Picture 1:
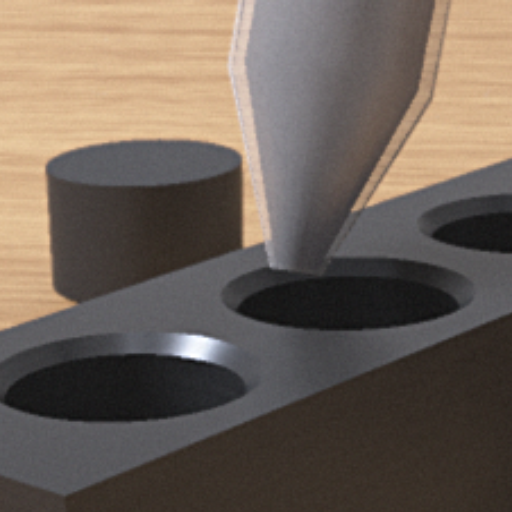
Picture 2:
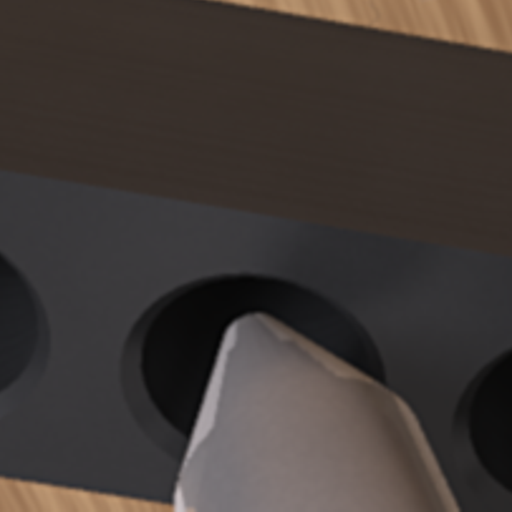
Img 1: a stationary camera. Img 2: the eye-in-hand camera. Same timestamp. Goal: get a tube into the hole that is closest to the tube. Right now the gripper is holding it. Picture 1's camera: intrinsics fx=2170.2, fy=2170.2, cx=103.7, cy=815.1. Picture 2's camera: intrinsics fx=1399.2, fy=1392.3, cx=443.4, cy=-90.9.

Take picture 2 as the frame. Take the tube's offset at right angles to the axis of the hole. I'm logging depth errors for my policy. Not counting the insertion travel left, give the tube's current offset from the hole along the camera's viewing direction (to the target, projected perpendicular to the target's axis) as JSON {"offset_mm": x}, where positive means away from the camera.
{"offset_mm": -7.7}
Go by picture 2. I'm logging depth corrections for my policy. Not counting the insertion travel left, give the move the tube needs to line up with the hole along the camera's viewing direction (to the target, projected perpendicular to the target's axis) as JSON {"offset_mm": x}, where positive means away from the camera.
{"offset_mm": 7.7}
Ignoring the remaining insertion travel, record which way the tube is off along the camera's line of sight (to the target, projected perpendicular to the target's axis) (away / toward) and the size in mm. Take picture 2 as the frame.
Toward, 7.7 mm
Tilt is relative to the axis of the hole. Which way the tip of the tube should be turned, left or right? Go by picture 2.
It should be turned to the right.
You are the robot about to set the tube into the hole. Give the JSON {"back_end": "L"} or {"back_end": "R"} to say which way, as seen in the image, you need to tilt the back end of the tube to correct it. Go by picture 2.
{"back_end": "L"}
